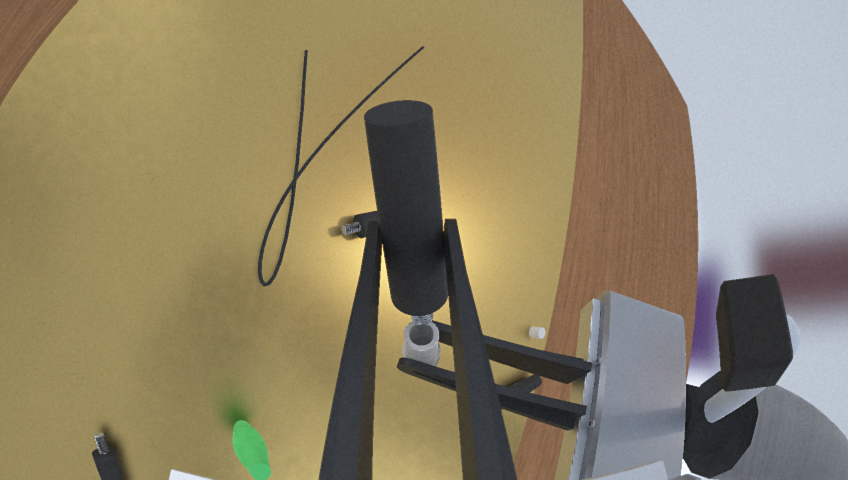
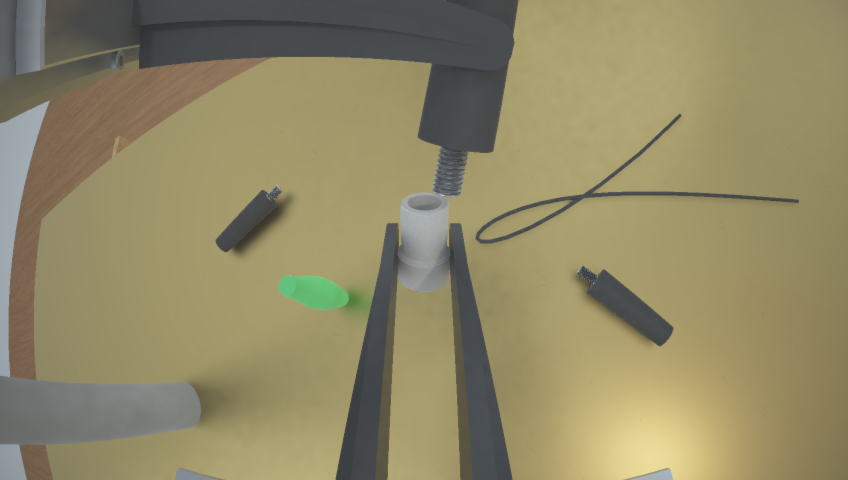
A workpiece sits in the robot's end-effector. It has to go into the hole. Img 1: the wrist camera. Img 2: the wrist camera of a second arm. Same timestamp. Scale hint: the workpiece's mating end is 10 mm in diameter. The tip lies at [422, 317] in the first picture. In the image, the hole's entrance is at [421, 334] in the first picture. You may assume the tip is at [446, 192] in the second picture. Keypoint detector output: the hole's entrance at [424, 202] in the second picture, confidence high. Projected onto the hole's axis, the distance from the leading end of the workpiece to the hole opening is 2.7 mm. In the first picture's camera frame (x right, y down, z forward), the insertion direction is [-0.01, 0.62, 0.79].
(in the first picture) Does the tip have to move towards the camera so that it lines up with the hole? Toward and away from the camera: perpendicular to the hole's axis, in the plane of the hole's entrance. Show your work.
The first picture: tip at [422, 317], hole at [421, 334]
The second picture: tip at [446, 192], hole at [424, 202]
Let g be the gap along the axis, d the offset away from the first picture's camera, and s the offset to the right in the first picture
s ≈ 0.4 mm
In the first picture it looks 7.7 mm out along the axis: 0.4 g + 0.92 d = 7.7
In the second picture it looks 3.2 mm out along the axis: 0.89 g + 0.13 d - 0.43 s = 3.2
Solving: g = 2.7 mm, d = 7.2 mm
Answer: Yes

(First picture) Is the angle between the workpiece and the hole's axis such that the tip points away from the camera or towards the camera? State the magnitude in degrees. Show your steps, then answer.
If it were straight, the workpiece would be seen about 26° from end-on
It's seen about 37° from end-on
Its tail end leans 37 - 26 = 11° away from the camera, so its tip points towards the camera
Answer: Towards, 11°

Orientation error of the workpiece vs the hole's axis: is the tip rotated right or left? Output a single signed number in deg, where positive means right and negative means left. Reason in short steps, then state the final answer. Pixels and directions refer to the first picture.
Tip at [422, 317]
50 mm back along its center line: [412, 232]
If it were straight, that would be at [423, 251]
The difference has a component of 12.2 px left
At about 2.88 px/mm, that's 12.2 / 2.88 = 4.2 mm
Its tail end leans asin(4.2 / 50) = 5° that way, so its tip points right
Answer: 5
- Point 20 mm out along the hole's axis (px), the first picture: [421, 314]
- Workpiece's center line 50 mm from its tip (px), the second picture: [474, 39]
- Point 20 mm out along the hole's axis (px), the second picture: [425, 144]
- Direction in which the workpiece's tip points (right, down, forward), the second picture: [-0.16, 0.89, 0.42]
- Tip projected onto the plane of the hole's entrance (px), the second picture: [445, 200]
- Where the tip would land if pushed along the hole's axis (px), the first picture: [422, 319]

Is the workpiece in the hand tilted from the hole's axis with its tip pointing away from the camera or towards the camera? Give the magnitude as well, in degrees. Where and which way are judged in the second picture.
Towards, 8°

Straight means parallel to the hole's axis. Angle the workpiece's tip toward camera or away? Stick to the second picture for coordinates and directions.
away

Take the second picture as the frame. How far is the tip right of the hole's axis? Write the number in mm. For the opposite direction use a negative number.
6.9
